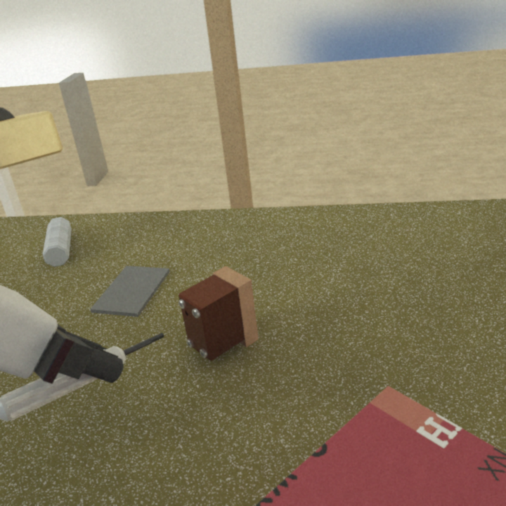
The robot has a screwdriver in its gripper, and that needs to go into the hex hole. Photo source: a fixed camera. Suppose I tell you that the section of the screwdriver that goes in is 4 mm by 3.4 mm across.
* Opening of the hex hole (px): [186, 313]
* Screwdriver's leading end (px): [162, 335]
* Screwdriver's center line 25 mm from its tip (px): [130, 350]
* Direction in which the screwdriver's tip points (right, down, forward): [0.76, -0.31, 0.57]
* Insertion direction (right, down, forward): [0.74, -0.40, 0.54]
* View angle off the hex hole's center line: 66°
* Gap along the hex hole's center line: 23.6 mm
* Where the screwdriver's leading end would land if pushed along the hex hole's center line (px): [190, 318]
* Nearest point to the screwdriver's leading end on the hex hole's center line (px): [158, 329]
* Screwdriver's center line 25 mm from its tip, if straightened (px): [131, 353]
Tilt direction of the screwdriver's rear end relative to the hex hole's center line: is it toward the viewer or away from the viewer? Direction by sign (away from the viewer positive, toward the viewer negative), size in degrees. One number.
-3
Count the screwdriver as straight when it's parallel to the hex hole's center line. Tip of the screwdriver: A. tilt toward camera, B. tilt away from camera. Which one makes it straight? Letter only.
A
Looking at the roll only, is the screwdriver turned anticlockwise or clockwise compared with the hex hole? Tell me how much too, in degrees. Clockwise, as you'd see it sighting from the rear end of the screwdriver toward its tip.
Unclear from this view: somewhere between 8° clockwise and 72° anticlockwise. I'd look again from closer, or from another side.
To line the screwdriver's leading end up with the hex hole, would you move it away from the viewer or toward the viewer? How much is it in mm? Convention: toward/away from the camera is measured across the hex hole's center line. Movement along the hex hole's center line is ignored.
1.3 mm away
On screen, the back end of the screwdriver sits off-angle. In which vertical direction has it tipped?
Up
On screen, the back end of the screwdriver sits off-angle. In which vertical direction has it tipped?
Up
